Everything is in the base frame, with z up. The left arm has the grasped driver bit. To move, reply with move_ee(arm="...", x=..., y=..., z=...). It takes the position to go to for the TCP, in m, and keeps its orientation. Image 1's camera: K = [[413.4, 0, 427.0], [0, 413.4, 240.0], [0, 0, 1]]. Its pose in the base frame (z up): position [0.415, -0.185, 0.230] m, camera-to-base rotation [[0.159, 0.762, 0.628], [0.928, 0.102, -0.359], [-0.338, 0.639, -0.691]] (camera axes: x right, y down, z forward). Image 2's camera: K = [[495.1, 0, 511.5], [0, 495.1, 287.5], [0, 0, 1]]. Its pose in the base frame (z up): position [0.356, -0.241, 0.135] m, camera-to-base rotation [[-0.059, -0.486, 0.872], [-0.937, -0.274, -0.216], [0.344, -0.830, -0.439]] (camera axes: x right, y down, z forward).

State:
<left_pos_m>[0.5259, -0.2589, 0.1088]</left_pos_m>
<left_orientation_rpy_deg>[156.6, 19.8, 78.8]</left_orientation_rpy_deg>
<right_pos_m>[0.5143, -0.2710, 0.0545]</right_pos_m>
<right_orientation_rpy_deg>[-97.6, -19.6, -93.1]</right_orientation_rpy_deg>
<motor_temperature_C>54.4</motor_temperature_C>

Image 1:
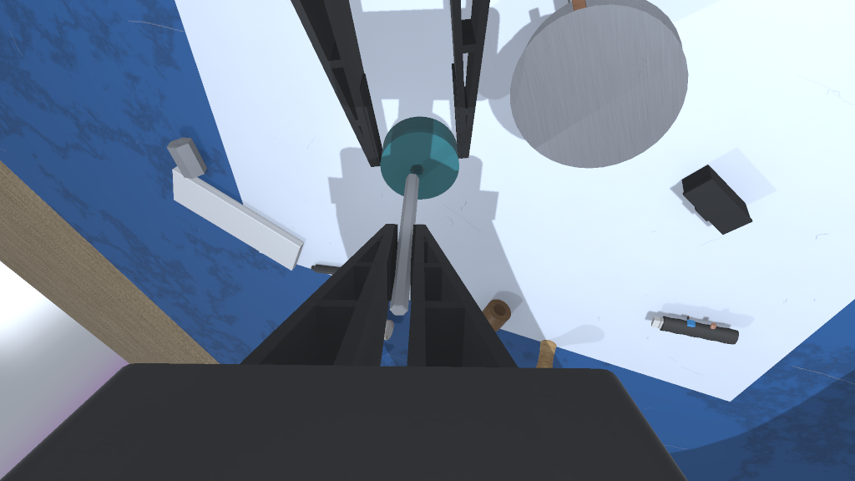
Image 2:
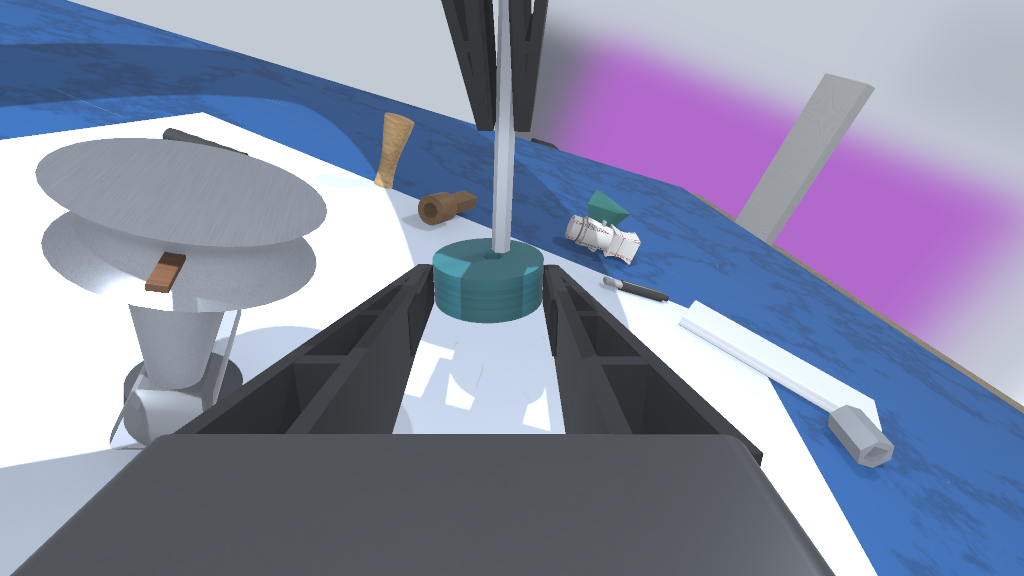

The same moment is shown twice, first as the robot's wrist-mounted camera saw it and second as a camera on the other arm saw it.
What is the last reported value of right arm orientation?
[-97.6, -19.6, -93.1]
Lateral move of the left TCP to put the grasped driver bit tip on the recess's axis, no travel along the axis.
move_ee(arm="left", x=0.5217, y=-0.2559, z=0.1080)
